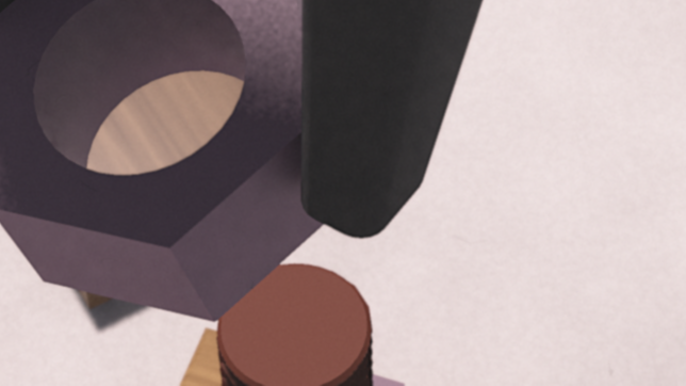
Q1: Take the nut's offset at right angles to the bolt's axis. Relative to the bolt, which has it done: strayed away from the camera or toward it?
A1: toward
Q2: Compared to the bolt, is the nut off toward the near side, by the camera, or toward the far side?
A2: Toward the near side, 11 mm.
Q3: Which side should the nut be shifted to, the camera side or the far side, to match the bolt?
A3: The far side, 11 mm.
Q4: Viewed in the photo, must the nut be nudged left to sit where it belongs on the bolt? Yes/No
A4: No
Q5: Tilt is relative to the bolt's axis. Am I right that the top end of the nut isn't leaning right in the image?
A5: Yes
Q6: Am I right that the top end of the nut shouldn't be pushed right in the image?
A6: No
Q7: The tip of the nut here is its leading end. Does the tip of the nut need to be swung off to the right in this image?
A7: No.
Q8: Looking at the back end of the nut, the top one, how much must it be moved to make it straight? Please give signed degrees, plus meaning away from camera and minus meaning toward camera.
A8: +7°
